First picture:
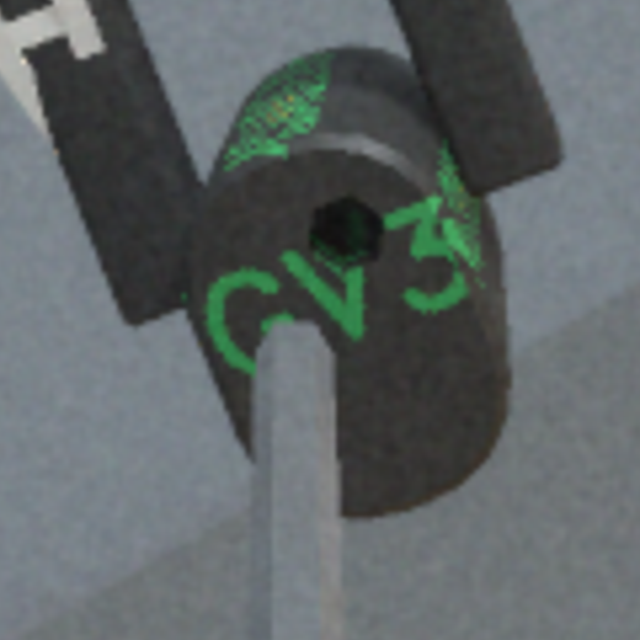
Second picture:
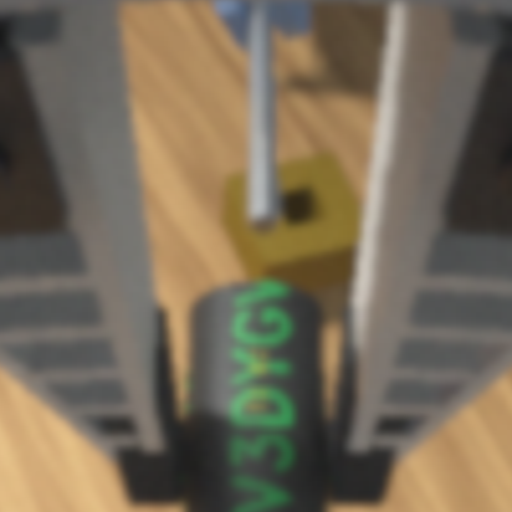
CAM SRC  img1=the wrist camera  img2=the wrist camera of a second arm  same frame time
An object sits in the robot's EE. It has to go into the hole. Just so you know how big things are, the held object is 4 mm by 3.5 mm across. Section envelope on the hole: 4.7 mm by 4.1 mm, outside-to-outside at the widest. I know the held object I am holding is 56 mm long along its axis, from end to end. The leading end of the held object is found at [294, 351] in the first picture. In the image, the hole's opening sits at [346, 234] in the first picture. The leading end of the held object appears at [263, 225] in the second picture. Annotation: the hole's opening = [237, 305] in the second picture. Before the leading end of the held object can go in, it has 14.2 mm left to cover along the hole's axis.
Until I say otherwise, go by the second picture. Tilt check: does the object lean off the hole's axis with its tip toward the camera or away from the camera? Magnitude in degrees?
9 degrees toward
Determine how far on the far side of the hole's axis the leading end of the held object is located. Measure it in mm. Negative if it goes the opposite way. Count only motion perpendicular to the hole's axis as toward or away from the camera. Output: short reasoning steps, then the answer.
The second picture: tip at [263, 225], hole at [237, 305]
The first picture: tip at [294, 351], hole at [346, 234]
Let g be the gap along the axis, d the offset away from the second picture's camera, and s the offset to the right in the second picture
s ≈ 3.2 mm
In the second picture it looks 10.6 mm out along the axis: 0.83 g - 0.56 d + 0.01 s = 10.6
In the first picture it looks 6.5 mm out along the axis: 0.21 g + 0.83 d + 0.52 s = 6.5
Solving: g = 14.2 mm, d = 2.2 mm
=> 2.2
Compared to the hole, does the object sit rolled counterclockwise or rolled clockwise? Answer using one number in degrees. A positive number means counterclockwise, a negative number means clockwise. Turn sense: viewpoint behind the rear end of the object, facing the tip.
-22
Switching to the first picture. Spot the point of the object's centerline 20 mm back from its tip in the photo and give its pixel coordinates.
[295, 522]
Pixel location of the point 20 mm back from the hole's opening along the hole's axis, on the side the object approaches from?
[330, 319]
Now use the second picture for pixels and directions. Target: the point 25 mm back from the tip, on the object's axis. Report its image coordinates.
[262, 109]
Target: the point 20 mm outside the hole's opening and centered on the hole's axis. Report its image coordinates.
[238, 181]
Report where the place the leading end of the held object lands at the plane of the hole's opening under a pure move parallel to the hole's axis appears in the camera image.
[263, 315]
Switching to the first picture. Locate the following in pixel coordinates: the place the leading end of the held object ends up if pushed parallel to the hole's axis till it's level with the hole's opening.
[308, 288]
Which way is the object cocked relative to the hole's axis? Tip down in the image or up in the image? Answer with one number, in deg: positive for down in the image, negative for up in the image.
-8
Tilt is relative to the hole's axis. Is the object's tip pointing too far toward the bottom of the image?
No
